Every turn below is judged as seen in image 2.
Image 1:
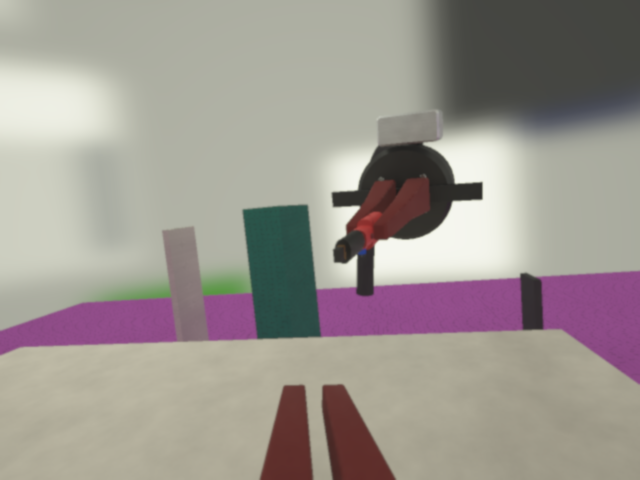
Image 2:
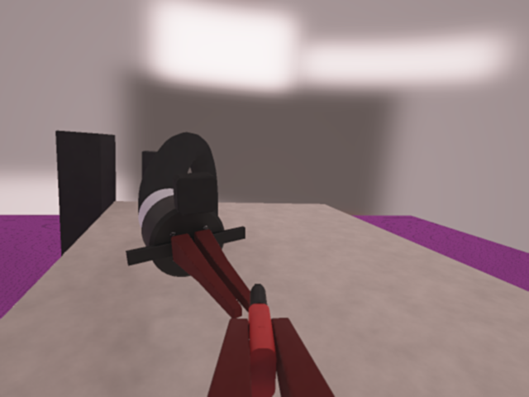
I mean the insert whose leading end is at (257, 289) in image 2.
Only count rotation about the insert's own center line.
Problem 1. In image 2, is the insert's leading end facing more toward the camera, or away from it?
Away
